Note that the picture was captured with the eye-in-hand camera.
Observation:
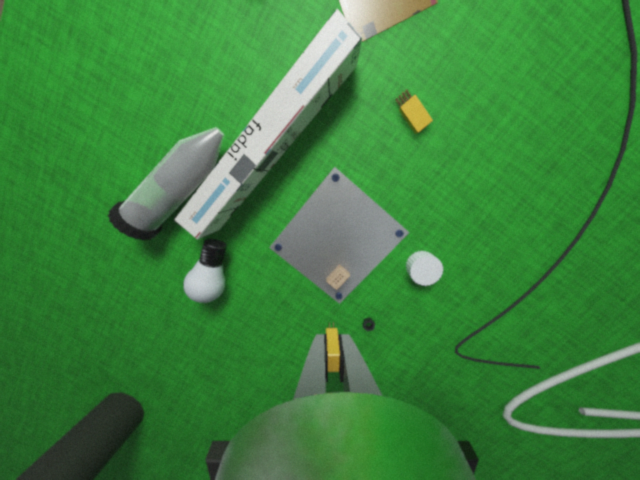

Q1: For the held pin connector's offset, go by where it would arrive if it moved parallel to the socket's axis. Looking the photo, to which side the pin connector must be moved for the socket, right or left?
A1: Right
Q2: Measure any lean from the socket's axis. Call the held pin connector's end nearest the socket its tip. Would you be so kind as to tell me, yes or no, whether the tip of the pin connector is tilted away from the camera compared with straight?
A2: No
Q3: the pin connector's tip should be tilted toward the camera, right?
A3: no
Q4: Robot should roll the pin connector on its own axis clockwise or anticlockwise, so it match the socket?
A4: clockwise
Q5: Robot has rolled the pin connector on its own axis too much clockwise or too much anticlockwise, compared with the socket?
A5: anticlockwise
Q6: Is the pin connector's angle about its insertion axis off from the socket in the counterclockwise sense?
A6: Yes.
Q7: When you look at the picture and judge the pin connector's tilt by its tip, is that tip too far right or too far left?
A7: The tip is too far left.
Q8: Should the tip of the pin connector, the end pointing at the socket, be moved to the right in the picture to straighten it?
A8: Yes
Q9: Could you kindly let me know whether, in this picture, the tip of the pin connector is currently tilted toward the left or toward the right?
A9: The tip is tilted toward the left.
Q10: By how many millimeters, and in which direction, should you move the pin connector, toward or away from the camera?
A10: 14.0 mm toward the camera
